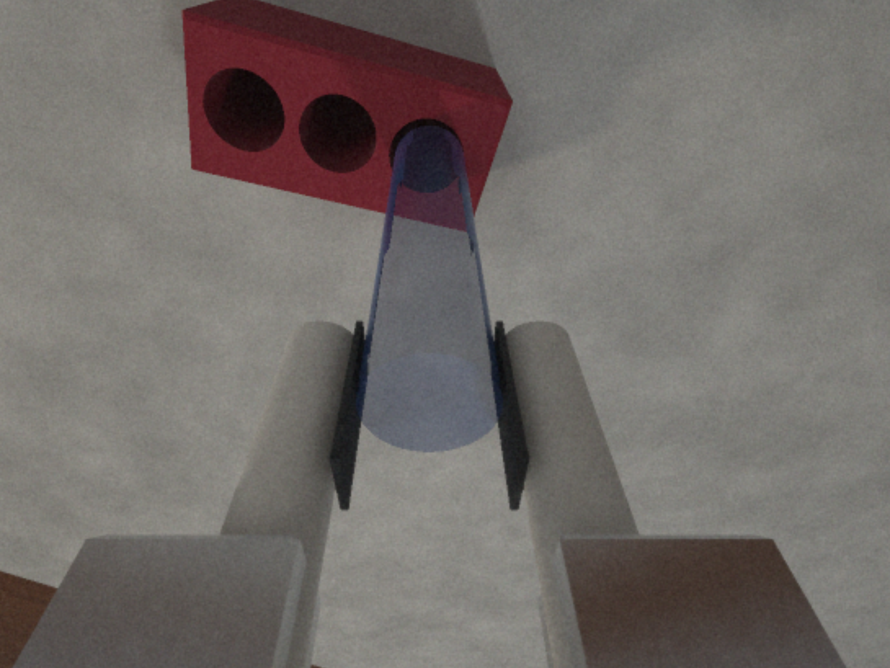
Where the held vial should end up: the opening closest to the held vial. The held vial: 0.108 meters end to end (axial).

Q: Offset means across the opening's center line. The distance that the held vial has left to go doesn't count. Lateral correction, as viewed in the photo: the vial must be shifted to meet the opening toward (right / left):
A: Left
